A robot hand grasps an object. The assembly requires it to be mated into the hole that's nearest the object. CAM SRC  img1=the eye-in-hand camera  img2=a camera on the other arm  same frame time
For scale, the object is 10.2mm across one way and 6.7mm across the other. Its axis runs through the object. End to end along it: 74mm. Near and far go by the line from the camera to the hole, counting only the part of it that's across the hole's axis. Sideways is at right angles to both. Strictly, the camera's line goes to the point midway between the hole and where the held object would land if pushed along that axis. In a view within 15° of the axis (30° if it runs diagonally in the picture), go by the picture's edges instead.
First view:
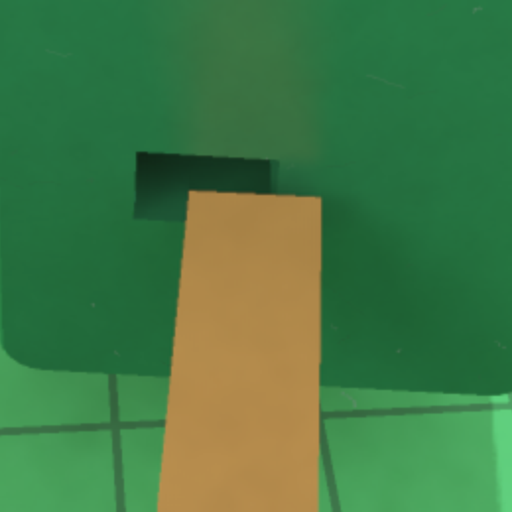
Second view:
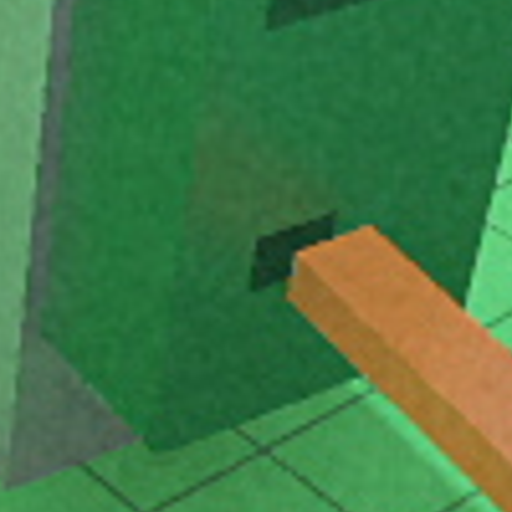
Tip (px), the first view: x=254, y=223
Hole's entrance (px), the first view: x=205, y=190
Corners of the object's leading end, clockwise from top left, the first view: x=189, y=191, x=321, y=197, x=317, y=253, x=190, y=247
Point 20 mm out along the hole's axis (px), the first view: x=198, y=403
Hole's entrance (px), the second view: x=292, y=252
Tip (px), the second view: x=328, y=262
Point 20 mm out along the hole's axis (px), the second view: x=415, y=356
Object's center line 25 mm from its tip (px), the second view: x=476, y=403
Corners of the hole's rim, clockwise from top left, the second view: x=256, y=238, x=337, y=210, x=326, y=265, x=247, y=294
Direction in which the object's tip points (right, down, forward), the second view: [-0.45, -0.56, 0.69]
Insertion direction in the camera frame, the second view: [-0.49, -0.52, 0.70]
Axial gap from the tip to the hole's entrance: 1.7 mm
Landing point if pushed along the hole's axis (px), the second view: x=318, y=253
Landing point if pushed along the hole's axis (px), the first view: x=254, y=207

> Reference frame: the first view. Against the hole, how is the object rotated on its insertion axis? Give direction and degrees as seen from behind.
Anticlockwise 4°

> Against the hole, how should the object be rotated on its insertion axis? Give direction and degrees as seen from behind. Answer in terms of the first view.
Clockwise 4°

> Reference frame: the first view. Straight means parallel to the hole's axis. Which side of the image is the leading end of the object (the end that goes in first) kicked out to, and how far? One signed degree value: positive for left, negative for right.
-3°

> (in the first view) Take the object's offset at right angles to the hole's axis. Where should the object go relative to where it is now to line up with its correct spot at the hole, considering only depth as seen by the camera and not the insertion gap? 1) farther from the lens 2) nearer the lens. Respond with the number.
2

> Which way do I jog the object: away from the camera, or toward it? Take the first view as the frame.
toward

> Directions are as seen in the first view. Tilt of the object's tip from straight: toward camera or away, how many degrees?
Toward, 2°

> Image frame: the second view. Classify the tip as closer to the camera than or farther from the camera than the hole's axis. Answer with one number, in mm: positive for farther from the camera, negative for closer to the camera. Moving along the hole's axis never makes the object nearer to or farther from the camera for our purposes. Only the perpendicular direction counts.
4.0
